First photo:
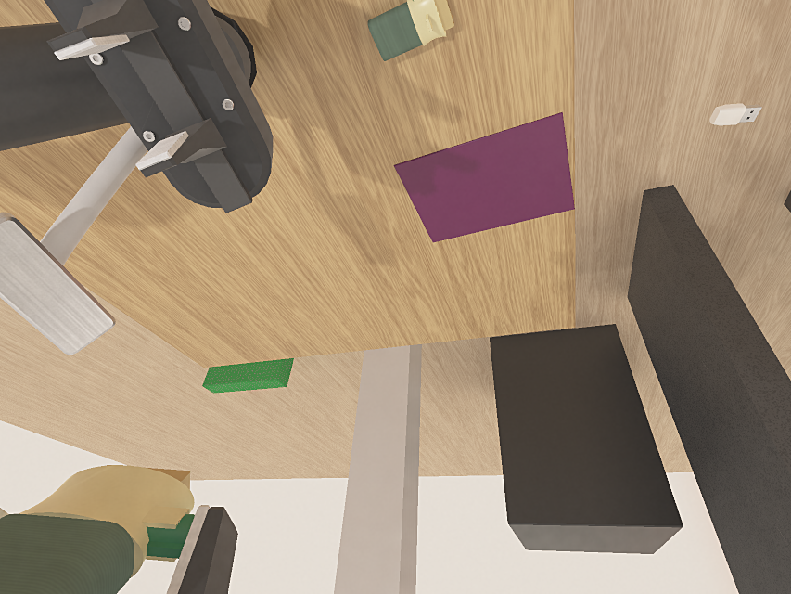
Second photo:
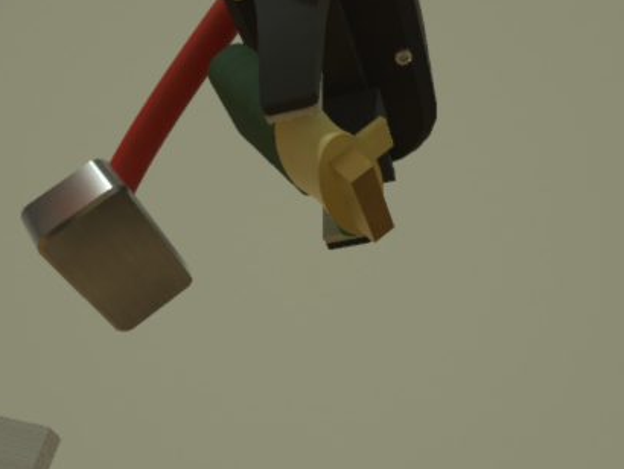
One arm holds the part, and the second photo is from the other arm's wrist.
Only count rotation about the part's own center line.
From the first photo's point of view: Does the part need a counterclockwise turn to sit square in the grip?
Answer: Yes

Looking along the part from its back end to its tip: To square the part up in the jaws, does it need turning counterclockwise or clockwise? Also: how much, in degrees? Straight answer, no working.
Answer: 2° counterclockwise

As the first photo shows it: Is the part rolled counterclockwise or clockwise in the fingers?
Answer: Clockwise

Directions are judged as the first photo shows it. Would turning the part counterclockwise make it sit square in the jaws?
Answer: Yes
